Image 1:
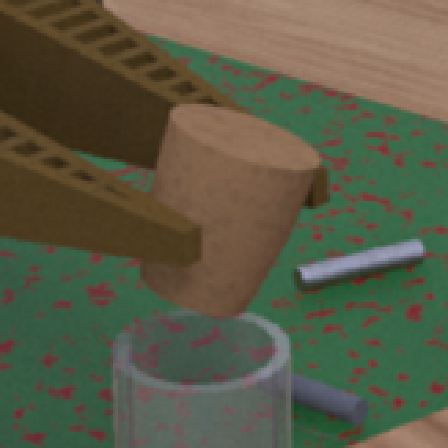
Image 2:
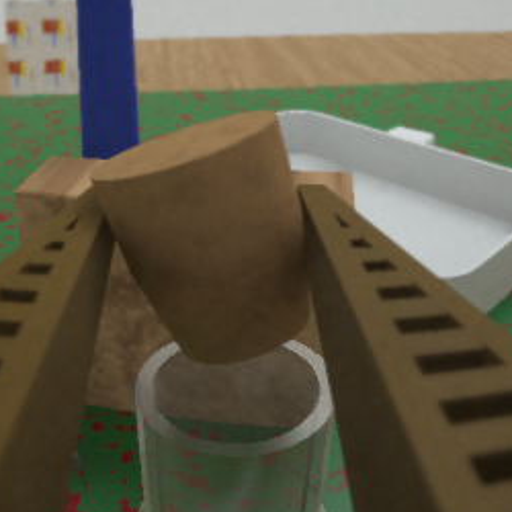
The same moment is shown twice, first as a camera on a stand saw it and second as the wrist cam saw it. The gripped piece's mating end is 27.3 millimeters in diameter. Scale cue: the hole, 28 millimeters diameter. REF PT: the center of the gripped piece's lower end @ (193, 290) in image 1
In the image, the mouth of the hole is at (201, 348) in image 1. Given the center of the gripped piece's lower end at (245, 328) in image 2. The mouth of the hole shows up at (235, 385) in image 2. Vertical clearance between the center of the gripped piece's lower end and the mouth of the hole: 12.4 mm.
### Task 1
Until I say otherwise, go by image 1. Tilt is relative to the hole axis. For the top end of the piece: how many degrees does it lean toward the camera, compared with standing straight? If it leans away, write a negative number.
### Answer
-6°
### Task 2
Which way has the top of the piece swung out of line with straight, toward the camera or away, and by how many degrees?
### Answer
Away from the camera, 6°
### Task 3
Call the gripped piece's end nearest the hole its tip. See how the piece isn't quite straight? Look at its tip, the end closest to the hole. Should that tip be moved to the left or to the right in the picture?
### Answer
Right
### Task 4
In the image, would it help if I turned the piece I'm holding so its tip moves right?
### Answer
Yes
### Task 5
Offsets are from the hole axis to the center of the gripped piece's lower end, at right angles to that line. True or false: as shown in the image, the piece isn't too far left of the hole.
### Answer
False
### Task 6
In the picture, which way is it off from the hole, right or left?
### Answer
left
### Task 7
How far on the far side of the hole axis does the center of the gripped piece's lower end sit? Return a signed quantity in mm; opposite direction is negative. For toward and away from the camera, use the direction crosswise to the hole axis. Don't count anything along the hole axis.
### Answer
-1
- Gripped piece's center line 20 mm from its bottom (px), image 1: (226, 192)
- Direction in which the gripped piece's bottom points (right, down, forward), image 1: [-0.31, 0.93, 0.19]
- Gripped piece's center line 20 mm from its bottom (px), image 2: (206, 214)
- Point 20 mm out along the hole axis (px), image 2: (237, 287)
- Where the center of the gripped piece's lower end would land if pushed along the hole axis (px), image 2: (243, 386)
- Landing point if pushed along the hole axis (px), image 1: (195, 350)
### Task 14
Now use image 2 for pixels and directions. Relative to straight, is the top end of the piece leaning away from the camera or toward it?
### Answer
It leans 9 degrees away from the camera.
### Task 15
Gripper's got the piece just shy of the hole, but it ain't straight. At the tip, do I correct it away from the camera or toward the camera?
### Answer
Away
